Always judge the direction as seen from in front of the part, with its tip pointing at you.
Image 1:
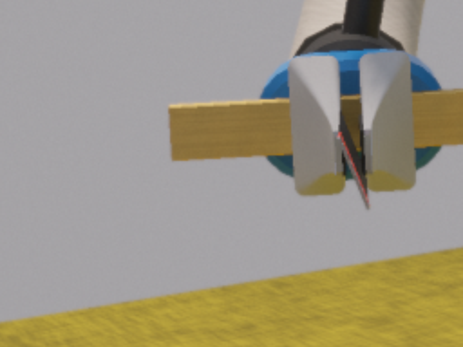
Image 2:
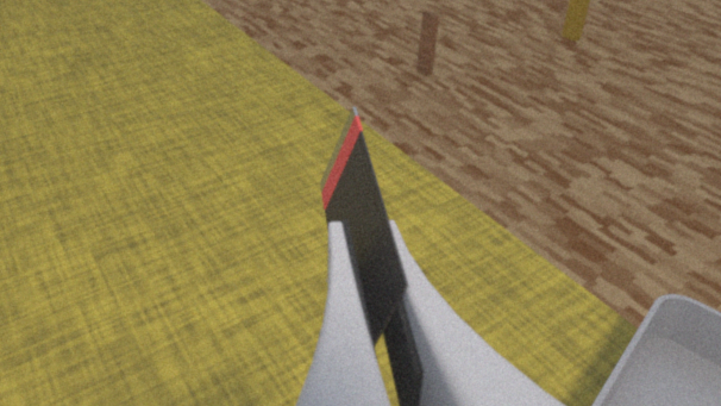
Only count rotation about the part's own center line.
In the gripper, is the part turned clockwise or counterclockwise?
Counterclockwise
